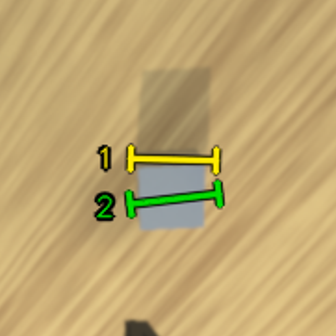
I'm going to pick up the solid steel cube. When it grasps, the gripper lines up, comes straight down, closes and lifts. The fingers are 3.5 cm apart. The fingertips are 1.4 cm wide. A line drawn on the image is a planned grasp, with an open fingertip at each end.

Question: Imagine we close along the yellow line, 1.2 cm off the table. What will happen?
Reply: It's held firmly, and lifts cleanly.
